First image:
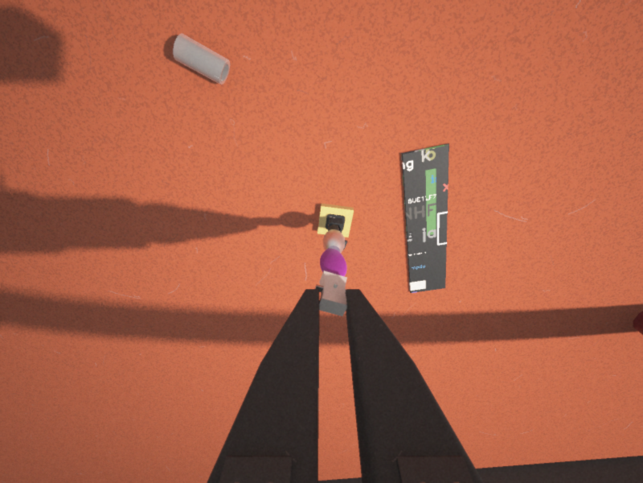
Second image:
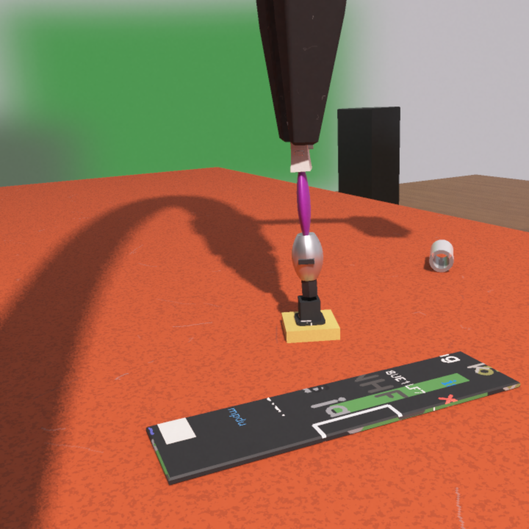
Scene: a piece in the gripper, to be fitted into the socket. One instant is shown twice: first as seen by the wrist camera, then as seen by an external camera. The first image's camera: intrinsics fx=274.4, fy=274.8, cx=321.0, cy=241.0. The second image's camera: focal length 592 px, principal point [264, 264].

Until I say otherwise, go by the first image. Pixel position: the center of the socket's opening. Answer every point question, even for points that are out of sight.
[335, 228]
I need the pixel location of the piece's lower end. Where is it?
[334, 228]
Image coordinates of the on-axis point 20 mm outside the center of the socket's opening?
[336, 242]
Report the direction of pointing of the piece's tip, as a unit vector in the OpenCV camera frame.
[0.05, -0.54, 0.84]
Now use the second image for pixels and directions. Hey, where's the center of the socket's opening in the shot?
[308, 298]
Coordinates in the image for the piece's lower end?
[310, 295]
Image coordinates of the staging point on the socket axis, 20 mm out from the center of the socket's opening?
[307, 257]
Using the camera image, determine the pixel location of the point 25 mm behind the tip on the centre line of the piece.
[306, 243]
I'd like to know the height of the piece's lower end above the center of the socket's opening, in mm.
1
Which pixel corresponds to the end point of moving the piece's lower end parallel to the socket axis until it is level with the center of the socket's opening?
[310, 297]
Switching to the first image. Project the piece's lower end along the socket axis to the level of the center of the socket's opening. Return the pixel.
[334, 227]
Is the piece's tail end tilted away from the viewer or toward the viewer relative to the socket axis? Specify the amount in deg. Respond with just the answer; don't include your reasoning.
2° away
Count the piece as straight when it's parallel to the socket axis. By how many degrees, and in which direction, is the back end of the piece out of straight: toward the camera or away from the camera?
2°, away from the camera
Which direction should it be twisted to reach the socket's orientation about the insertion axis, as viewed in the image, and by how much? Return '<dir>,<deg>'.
counterclockwise,11
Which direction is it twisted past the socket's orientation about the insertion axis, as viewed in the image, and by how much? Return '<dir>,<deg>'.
clockwise,11
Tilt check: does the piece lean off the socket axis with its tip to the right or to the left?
Right
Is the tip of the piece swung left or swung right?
It's swung right.
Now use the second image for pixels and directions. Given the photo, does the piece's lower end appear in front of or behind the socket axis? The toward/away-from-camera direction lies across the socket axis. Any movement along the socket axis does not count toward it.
Behind
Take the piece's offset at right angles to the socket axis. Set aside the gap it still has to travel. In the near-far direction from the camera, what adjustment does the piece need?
Move it nearer the camera.
